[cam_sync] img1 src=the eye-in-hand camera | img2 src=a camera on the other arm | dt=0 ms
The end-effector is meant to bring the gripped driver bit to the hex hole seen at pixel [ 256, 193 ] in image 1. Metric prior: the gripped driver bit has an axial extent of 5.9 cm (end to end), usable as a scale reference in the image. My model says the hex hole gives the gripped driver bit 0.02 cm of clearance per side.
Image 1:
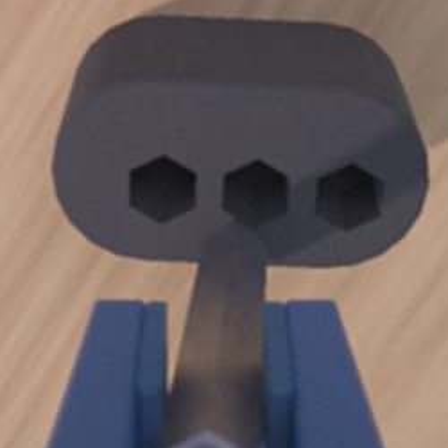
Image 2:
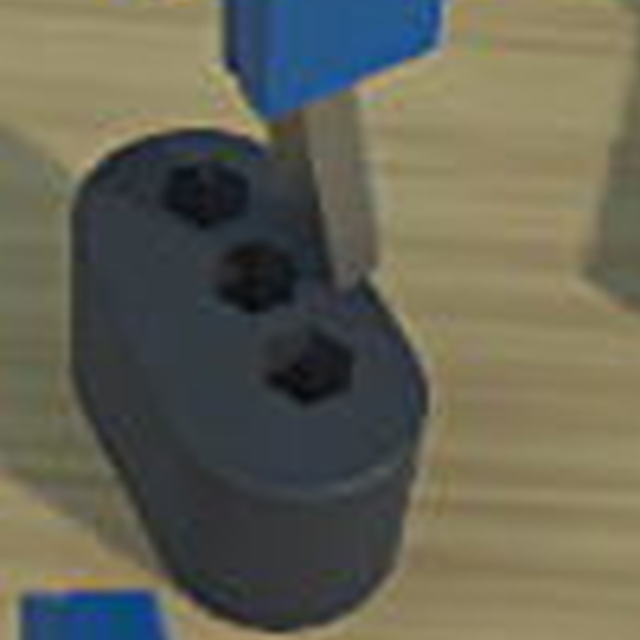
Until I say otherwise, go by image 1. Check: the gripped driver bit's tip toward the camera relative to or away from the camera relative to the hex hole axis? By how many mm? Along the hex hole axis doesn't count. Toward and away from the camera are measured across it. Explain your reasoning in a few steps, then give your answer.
Image 1: leading end at (235,257), hex hole at (256,193)
Image 2: leading end at (339,253), hex hole at (256,277)
Let g be the gap along the axis, d the offset away from image 1's camera, and s the offset to the right in image 1
s ≈ -2.7 mm
In image 1 it looks 7.3 mm out along the axis: 0.45 g + 0.89 d + 0.02 s = 7.3
In image 2 it looks 7.3 mm across the axis (right is positive): 0.82 d - 0.57 s = 7.3
Solving: g = 2.4 mm, d = 7.0 mm
Answer: Away, 7.0 mm
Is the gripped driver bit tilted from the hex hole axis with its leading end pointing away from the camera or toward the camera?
Away
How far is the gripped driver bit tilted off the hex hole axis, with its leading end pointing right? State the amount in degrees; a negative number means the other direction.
2
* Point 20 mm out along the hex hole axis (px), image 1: (261,283)
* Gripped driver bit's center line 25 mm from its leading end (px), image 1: (226,330)
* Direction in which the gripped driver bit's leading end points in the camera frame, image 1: [0.05, -0.09, 0.99]
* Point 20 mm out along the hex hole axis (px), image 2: (270,127)
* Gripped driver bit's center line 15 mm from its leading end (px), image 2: (322,163)
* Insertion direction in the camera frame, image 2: [0.02, 0.70, 0.72]
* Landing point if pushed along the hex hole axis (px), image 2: (337,270)
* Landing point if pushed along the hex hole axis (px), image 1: (234,247)
